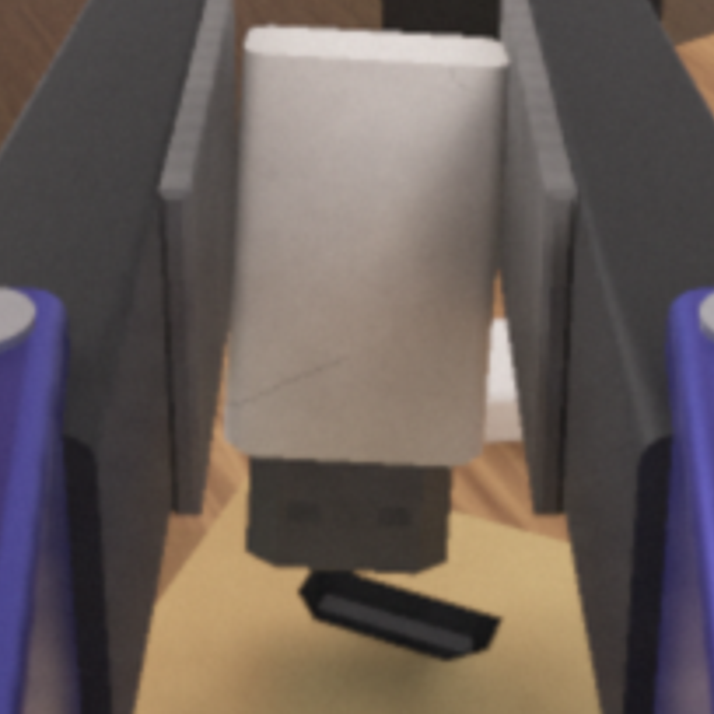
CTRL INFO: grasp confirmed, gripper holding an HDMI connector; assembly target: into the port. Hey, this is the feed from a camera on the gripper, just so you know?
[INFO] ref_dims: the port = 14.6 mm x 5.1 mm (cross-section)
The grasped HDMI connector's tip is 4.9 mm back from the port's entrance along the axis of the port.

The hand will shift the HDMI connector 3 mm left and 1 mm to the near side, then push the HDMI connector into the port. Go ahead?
Not yet. That move goes the wrong way. Swing the HDMI connector's top 7 degrees left and 16 degrees to the near side, pivoting on its tip. Turn it 24 degrees clockwise, as seen from its top. Shift the HDMI connector 3 mm right and 1 mm to the near side. Then push it straight in.

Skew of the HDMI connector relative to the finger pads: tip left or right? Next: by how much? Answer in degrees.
3 degrees left

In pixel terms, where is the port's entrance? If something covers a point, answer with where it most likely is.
(393, 614)

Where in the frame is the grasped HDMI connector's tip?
(345, 556)

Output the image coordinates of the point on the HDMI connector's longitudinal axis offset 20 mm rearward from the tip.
(362, 281)

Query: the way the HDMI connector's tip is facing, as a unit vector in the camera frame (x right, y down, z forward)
[-0.06, 0.98, 0.16]

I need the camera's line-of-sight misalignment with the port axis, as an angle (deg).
44

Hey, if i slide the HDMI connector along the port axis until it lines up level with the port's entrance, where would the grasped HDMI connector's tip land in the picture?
(349, 608)
